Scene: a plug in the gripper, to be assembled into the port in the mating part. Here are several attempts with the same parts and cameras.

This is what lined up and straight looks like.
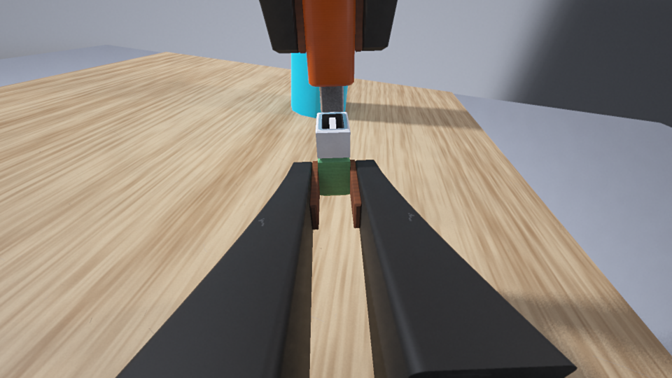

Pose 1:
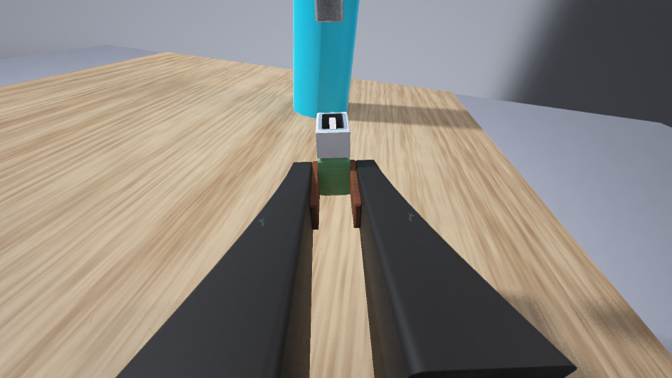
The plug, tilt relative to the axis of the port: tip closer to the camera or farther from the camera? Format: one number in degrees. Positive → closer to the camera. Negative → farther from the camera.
0
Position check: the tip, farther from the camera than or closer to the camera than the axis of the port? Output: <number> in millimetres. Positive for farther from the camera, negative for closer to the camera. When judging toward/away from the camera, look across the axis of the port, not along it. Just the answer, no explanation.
0.0
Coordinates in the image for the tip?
[329, 20]
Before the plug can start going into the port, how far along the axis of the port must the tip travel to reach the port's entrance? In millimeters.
26.1 mm

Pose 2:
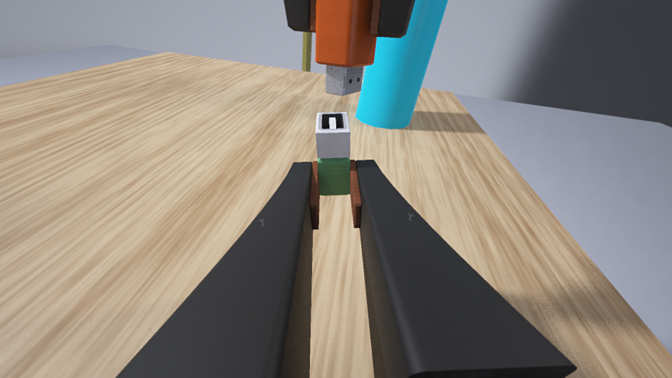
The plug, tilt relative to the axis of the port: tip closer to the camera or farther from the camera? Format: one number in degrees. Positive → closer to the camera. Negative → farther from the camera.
+7
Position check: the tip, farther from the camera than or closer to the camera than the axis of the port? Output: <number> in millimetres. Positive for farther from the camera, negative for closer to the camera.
+3.1
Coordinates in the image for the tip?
[343, 92]
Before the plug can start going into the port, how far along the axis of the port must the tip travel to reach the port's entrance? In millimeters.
7.6 mm

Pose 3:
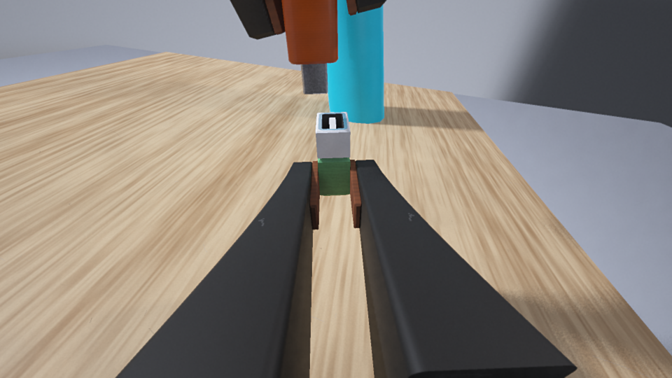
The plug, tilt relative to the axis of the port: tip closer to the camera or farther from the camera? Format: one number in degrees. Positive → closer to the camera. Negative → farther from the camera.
0
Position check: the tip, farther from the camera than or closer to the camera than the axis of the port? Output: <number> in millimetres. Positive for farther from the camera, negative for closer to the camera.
-2.6
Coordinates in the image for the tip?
[315, 88]
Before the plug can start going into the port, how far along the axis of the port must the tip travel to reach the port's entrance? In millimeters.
10.6 mm

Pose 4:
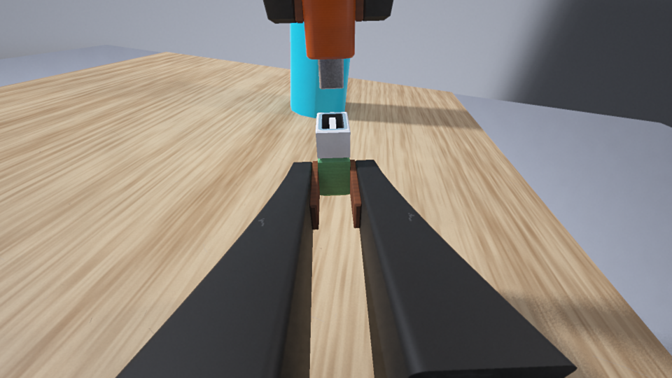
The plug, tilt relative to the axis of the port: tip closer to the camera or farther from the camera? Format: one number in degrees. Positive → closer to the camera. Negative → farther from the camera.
0
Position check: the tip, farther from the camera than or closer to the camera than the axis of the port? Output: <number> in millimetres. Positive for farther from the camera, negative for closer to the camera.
+0.1
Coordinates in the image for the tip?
[331, 83]
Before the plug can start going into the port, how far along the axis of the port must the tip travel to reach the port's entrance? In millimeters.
11.1 mm

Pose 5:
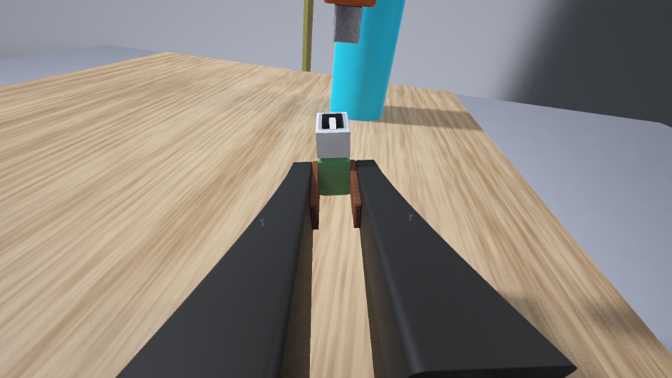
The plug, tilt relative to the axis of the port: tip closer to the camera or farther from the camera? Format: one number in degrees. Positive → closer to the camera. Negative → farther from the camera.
0
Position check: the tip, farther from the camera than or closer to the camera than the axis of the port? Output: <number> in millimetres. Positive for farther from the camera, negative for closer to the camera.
+0.4
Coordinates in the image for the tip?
[345, 39]
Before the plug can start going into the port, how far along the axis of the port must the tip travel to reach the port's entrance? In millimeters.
21.7 mm
